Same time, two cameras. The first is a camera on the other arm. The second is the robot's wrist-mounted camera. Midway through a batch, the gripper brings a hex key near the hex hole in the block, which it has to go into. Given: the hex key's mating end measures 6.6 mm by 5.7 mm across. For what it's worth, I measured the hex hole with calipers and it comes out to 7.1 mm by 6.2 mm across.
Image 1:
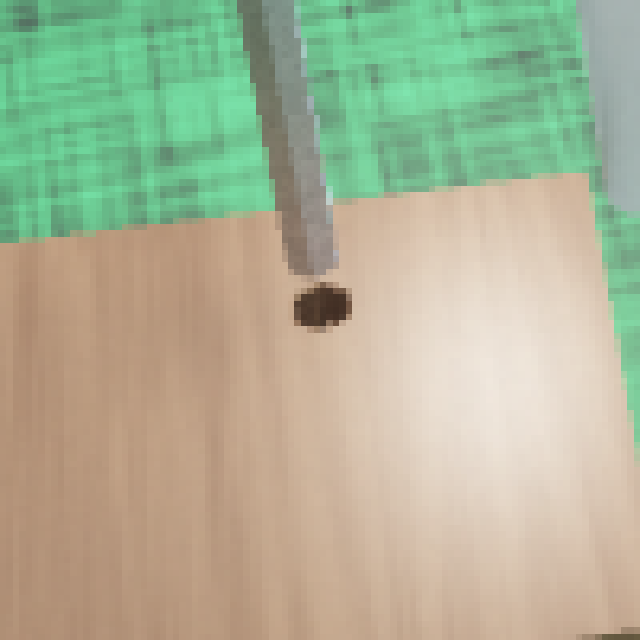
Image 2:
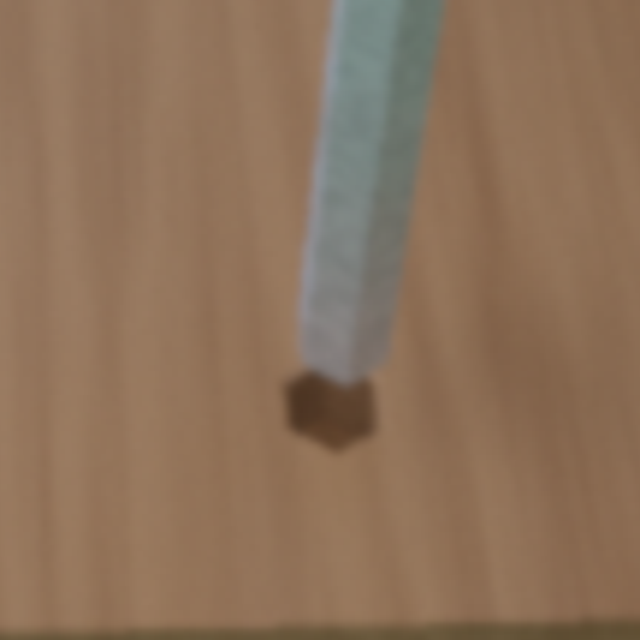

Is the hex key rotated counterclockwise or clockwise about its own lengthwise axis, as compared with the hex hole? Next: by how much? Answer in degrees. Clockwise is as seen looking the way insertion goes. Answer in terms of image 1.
Clockwise, 1 degree
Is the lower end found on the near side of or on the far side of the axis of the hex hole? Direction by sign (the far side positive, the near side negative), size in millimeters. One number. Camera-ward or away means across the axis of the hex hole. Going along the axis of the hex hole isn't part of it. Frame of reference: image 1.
+0.6
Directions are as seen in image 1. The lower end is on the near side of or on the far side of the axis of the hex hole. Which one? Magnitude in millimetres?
Far side, 0.6 mm
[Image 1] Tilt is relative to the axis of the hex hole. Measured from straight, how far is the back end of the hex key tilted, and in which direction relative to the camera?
2°, away from the camera
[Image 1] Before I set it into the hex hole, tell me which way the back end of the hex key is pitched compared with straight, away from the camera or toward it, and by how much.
Away from the camera by 2°
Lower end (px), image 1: [313, 260]
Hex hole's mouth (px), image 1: [321, 306]
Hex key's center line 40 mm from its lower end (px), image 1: [267, 8]
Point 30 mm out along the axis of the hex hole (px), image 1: [289, 138]
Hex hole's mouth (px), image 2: [333, 402]
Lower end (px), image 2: [342, 344]
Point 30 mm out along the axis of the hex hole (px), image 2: [366, 130]
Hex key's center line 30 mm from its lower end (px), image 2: [378, 72]
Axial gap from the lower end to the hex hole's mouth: 8.0 mm
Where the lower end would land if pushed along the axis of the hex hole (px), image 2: [334, 410]
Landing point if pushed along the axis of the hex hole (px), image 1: [321, 302]
